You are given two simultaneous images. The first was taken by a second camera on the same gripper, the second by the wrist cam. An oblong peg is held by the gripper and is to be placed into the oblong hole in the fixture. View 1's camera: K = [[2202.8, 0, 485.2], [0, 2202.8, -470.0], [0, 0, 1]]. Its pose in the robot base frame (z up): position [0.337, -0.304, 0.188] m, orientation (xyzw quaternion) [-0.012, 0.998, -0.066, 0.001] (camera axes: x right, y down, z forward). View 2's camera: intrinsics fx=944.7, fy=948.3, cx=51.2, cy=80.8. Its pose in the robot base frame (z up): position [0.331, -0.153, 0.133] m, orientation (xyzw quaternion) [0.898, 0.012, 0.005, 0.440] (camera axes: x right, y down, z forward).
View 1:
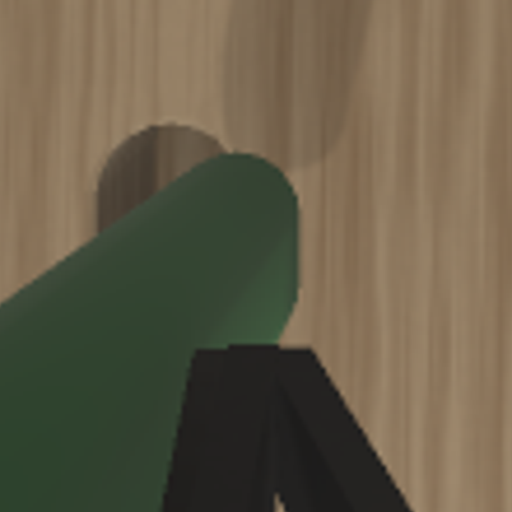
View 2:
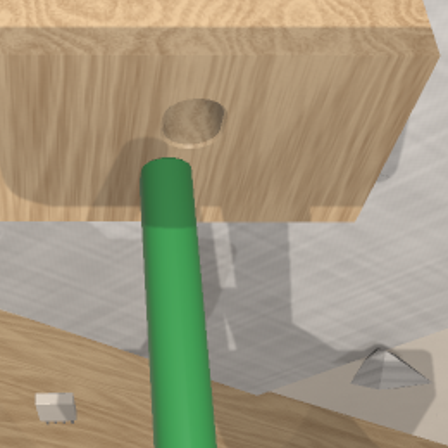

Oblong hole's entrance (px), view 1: (167, 230)
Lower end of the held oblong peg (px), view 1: (234, 251)
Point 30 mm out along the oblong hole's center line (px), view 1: (81, 341)
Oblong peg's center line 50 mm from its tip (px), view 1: (82, 428)
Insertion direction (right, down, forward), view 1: [0.00, 0.13, 0.99]
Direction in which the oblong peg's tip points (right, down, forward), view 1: [0.00, 0.19, 0.98]
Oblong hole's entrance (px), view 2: (193, 124)
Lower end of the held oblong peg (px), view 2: (165, 174)
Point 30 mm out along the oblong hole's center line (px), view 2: (212, 297)
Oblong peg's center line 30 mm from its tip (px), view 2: (179, 366)
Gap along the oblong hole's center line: 9 mm
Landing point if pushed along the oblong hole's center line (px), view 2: (161, 125)
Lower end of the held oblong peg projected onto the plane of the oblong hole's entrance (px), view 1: (250, 223)
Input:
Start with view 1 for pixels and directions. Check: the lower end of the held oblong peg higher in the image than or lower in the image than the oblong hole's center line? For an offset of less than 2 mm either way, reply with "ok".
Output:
ok
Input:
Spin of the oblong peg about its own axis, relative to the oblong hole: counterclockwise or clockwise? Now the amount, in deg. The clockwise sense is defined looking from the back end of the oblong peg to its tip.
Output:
0.0°
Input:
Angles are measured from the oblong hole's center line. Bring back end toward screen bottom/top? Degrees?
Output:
Toward screen bottom, 3.5°
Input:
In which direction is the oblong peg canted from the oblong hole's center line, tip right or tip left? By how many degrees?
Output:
0.0°
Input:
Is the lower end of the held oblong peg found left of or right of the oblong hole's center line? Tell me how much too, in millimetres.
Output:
Right, 5 mm
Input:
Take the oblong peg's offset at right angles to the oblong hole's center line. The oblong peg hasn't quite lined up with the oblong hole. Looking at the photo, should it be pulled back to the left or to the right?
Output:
It should be pulled back to the left.
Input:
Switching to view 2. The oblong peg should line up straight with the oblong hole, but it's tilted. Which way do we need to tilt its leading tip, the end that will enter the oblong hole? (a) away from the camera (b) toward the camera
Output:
a
